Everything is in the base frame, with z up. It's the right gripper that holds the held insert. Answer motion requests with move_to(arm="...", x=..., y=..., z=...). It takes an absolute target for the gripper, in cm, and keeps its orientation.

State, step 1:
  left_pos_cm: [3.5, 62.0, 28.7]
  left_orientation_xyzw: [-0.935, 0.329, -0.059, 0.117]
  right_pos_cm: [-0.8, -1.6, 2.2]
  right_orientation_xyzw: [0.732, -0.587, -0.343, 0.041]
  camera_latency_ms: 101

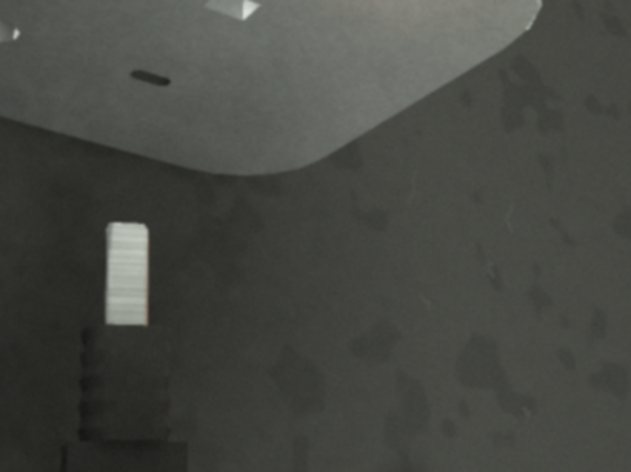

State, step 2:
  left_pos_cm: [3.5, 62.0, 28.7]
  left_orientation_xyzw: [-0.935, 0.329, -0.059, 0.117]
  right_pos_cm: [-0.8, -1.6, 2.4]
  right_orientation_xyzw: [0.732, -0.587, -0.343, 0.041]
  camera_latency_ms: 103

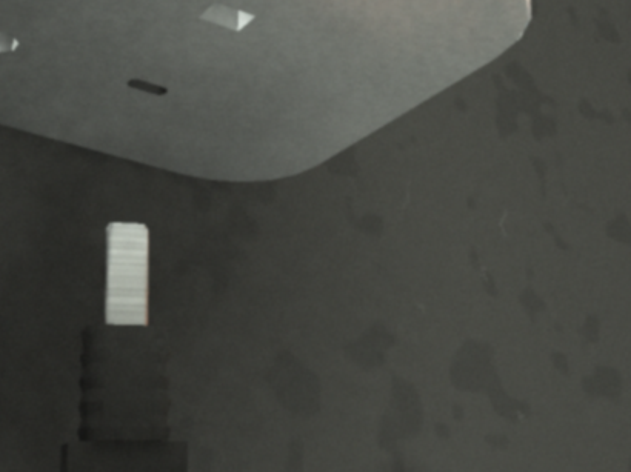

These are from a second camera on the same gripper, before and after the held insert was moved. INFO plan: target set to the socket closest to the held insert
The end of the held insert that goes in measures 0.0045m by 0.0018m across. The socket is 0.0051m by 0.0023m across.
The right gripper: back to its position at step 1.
move_to(arm="right", x=-0.8, y=-1.6, z=2.2)
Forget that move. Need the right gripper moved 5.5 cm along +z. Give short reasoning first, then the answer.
Now at [-0.8, -1.6, 2.4]
Move by [0.0, 0.0, 5.5]
x: -0.8 + 0.0 = -0.8
y: -1.6 + 0.0 = -1.6
z: 2.4 + 5.5 = 7.9
Answer: move_to(arm="right", x=-0.8, y=-1.6, z=7.9)
